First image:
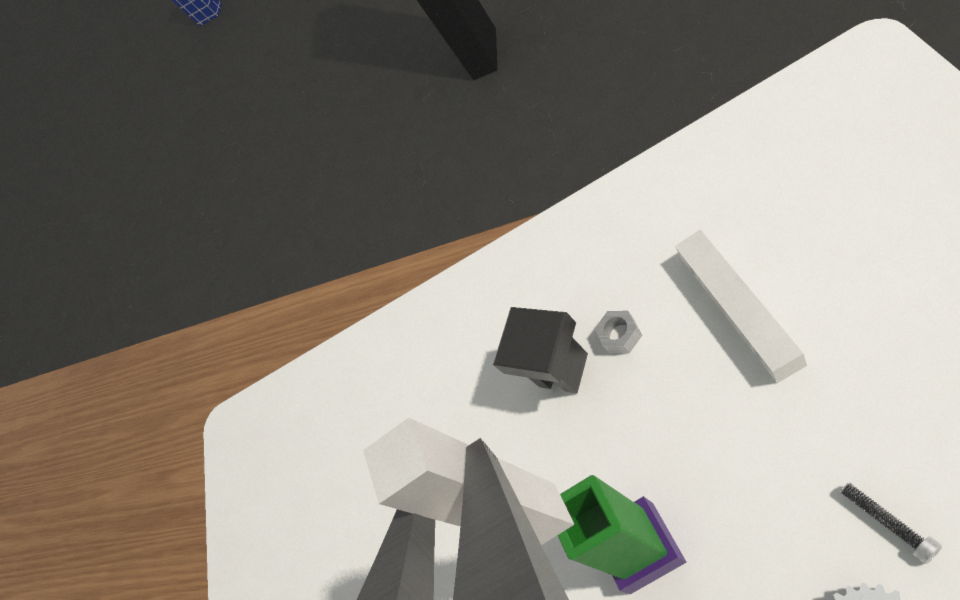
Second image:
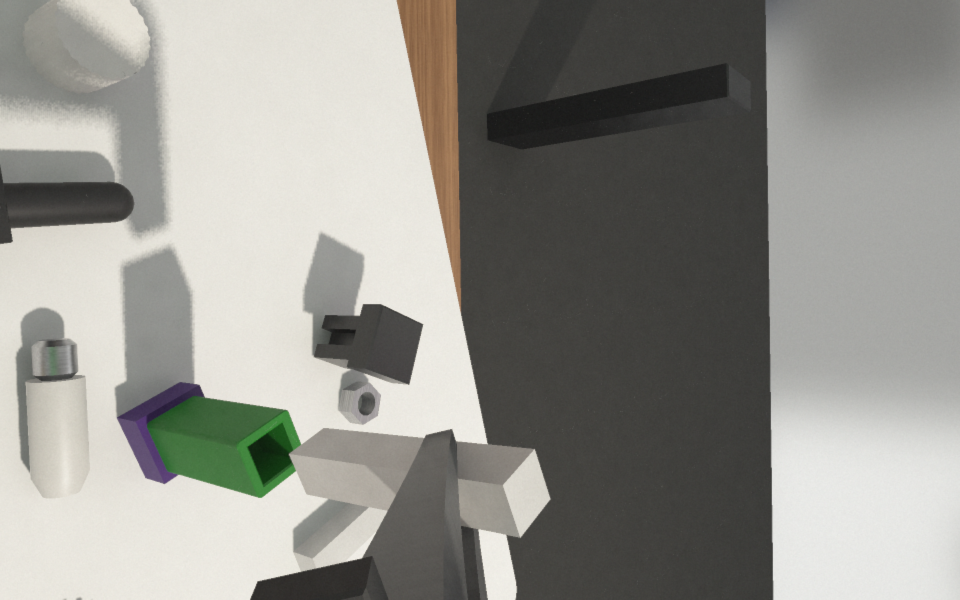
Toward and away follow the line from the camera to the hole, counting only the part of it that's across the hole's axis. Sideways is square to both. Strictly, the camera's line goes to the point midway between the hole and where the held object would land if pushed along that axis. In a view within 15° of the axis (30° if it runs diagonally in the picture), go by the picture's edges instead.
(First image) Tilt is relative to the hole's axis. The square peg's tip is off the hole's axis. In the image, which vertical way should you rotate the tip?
Down

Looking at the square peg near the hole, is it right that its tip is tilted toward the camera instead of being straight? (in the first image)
Yes

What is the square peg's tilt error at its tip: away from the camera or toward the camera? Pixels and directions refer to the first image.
The tip is off by 1.9° toward the camera.

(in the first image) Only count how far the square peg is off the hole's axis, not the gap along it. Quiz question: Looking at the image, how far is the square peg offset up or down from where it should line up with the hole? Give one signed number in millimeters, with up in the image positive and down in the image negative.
-5 mm

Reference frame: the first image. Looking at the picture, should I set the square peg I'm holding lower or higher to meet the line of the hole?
higher
